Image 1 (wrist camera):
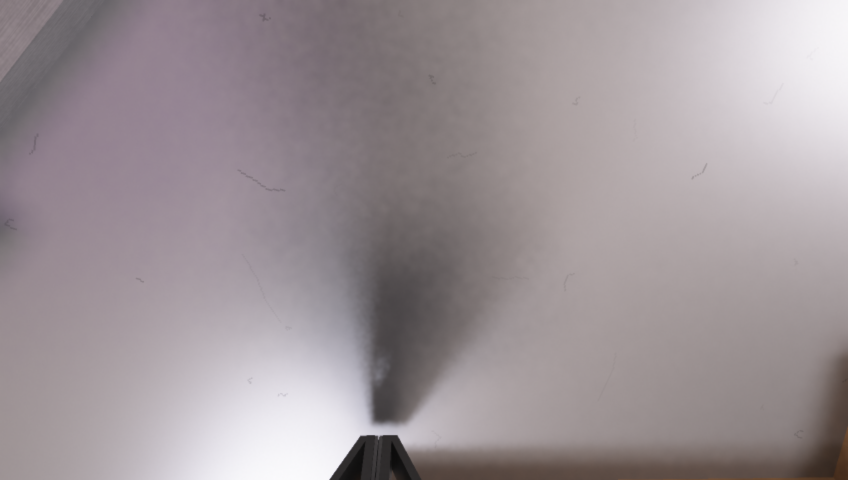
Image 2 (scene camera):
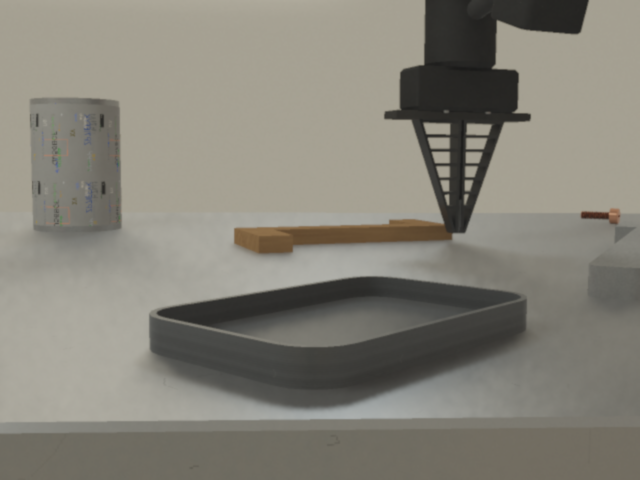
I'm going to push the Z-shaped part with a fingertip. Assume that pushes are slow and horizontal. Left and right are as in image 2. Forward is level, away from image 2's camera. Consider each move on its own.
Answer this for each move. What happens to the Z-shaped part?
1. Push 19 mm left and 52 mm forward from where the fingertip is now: It slides, and turns counterclockwise by about 20° (seen from above).
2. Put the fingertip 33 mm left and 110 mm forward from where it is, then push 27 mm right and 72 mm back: It slides, and turns clockwise by about 20° (seen from above).
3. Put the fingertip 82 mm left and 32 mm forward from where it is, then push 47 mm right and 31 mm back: It slides, and turns clockwise by about 15° (seen from above).
